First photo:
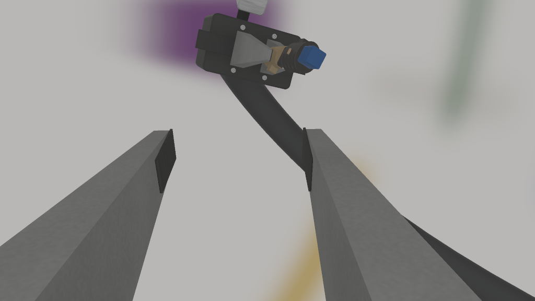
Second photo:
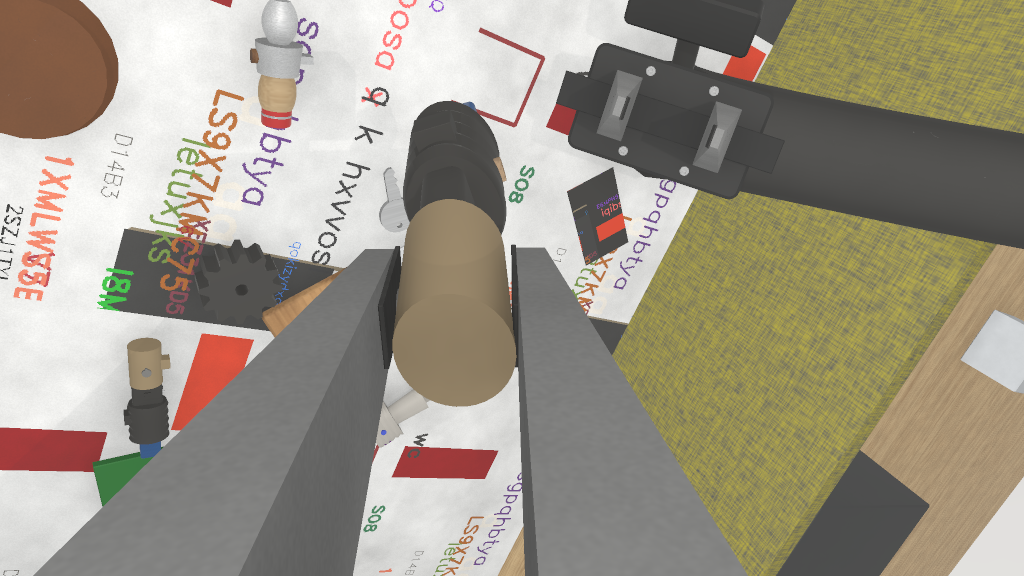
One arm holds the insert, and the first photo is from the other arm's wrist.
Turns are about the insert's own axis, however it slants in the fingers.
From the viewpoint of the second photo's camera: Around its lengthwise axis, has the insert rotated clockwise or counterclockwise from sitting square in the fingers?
counterclockwise

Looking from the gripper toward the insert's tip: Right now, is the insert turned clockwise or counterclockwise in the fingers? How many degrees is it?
counterclockwise, 15.7°

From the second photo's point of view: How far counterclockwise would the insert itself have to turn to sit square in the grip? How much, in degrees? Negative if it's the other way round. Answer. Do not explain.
-15.7

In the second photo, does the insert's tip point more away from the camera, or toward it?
away
